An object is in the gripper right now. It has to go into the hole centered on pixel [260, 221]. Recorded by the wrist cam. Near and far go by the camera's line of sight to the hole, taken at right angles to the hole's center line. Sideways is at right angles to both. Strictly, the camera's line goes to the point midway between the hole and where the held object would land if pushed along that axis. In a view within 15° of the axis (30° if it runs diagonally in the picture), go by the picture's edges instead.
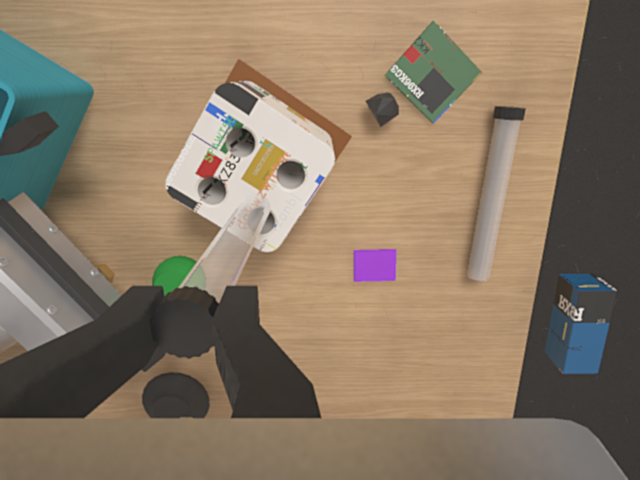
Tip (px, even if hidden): (256, 206)
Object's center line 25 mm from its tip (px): (246, 222)
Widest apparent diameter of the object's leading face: 26 px
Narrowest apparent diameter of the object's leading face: 25 px
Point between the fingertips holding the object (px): (196, 307)
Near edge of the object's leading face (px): (261, 194)
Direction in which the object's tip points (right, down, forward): [0.03, -0.35, 0.94]
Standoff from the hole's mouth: 14.9 mm
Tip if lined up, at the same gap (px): (256, 231)
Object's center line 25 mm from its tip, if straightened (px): (248, 221)
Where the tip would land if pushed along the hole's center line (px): (260, 198)
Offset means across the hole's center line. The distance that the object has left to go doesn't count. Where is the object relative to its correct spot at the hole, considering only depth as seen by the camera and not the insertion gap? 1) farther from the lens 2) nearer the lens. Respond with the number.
2
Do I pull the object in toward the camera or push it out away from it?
Push it out away from the camera, 11.7 mm.
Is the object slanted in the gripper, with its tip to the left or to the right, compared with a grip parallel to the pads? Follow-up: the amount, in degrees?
2 degrees right
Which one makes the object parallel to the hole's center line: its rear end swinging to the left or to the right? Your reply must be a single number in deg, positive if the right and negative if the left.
1
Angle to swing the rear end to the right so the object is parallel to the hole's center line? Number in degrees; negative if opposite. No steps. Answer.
1
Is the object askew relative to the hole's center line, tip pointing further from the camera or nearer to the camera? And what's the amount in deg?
1 degree nearer
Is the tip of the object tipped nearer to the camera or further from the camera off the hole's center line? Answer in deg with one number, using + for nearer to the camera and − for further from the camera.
1
